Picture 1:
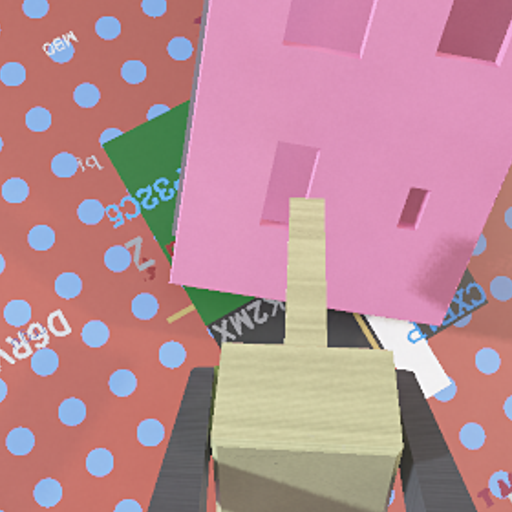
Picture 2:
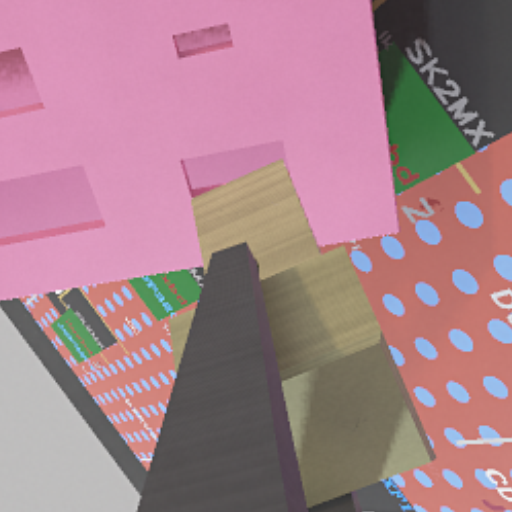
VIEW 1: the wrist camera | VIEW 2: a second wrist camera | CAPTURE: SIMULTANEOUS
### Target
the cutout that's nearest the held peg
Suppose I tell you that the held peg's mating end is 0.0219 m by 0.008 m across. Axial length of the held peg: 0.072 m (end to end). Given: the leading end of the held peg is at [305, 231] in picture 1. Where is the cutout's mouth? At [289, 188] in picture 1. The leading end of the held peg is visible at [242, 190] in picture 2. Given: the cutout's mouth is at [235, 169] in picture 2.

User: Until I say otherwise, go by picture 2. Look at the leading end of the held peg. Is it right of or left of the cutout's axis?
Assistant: right
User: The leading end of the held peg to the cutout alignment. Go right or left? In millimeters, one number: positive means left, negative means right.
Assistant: +1.5
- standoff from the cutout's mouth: 16.5 mm
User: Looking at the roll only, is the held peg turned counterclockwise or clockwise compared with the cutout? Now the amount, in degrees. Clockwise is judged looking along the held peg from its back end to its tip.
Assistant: counterclockwise, 10°
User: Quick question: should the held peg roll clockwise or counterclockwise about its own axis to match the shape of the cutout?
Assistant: clockwise
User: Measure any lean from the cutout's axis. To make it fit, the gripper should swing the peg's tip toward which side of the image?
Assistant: Right
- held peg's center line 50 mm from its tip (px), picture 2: [286, 341]
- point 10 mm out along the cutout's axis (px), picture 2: [235, 192]
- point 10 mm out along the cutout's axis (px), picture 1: [290, 207]
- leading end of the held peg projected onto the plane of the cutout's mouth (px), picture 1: [302, 198]
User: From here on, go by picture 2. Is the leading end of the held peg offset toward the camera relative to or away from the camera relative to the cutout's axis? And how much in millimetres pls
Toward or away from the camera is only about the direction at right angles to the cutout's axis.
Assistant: toward, 4.5 mm
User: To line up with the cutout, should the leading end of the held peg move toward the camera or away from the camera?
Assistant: away
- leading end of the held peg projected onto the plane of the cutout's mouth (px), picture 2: [241, 153]
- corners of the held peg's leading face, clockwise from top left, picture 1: [294, 198], [320, 199], [315, 262], [291, 261]
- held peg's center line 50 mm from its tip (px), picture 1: [303, 394]
